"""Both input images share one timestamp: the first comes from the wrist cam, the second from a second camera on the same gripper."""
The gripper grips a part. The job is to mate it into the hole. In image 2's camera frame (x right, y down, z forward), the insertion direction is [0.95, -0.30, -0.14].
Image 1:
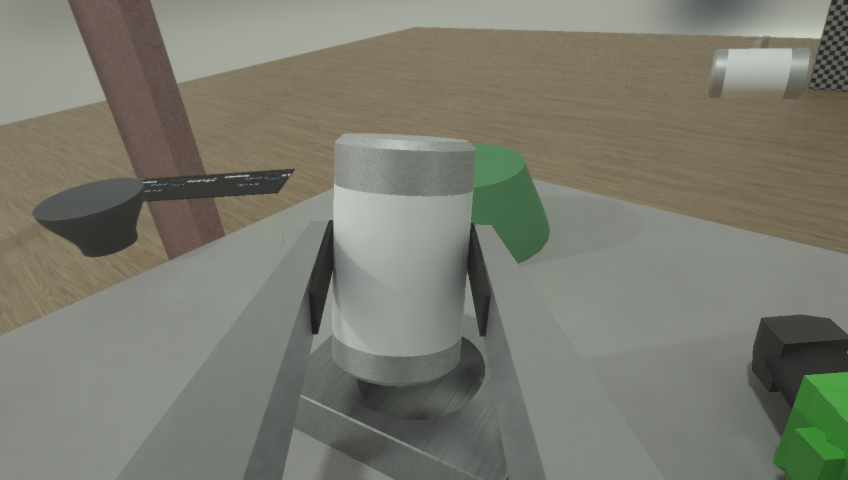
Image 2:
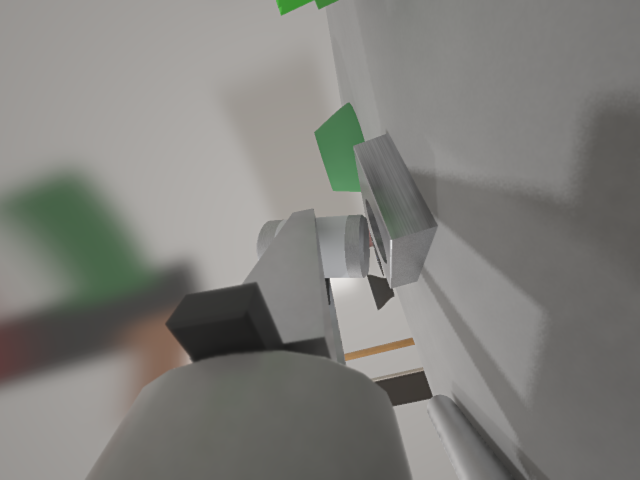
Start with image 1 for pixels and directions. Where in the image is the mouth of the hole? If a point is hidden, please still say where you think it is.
[420, 369]
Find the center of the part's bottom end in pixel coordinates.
[396, 357]
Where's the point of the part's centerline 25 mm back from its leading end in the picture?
[400, 273]
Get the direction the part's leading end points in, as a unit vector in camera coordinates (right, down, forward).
[-0.05, 0.97, 0.23]
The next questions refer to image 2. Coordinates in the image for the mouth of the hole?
[375, 231]
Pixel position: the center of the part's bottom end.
[366, 246]
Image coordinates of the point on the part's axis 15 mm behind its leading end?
[341, 246]
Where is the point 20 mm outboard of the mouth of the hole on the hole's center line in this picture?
[341, 242]
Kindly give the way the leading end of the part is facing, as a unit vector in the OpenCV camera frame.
[0.96, -0.03, -0.29]
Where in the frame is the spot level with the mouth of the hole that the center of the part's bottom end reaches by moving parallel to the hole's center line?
[378, 242]
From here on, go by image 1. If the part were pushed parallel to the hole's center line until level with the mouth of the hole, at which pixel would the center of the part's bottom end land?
[399, 375]
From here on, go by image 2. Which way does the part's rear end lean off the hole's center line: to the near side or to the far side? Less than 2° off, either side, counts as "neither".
far side
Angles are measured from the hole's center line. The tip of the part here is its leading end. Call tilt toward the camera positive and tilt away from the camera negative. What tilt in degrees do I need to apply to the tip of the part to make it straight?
-9°
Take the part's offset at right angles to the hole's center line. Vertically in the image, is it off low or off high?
Low
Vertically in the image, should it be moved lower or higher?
Higher
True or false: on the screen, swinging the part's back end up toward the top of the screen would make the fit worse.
True
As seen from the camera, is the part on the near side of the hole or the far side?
far
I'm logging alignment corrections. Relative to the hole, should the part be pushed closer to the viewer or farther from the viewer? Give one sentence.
It should be pushed closer to the viewer.
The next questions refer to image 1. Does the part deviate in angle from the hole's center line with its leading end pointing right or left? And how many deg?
left, 10°
